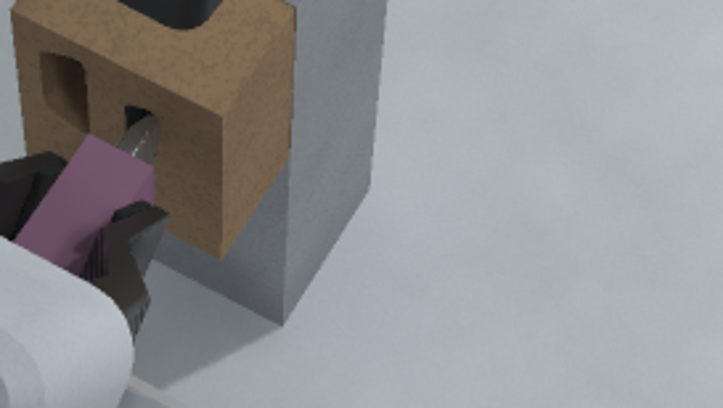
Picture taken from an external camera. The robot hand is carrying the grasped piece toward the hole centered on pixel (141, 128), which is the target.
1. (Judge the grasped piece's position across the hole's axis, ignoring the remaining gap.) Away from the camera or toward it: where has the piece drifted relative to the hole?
Toward it
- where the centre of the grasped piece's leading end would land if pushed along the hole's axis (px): (157, 121)
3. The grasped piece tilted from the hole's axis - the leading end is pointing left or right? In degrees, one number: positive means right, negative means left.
+0.2
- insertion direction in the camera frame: [0.50, -0.74, 0.45]
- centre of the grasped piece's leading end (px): (153, 126)
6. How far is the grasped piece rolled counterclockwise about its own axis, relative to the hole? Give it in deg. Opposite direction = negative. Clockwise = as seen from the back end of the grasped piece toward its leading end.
-0.3
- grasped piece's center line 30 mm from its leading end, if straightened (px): (71, 246)
